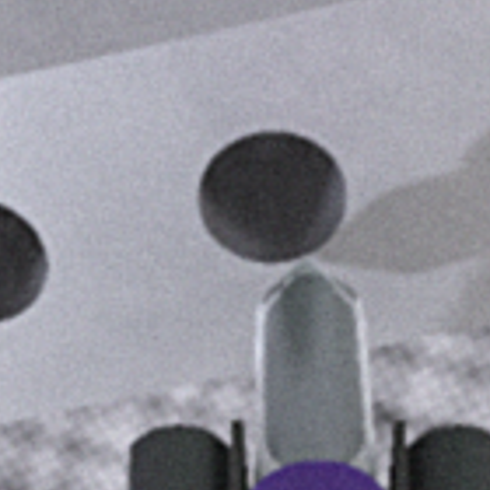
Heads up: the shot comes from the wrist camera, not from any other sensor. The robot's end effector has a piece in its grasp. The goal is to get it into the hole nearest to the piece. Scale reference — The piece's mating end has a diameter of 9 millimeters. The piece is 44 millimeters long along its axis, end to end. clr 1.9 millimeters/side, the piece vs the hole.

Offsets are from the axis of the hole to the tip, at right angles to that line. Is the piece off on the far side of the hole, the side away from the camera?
Yes
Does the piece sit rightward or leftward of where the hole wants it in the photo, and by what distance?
Rightward, 2.6 mm
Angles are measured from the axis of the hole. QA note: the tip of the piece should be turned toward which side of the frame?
Left
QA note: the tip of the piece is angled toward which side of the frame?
Right
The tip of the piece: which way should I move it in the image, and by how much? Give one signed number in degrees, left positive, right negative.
2°
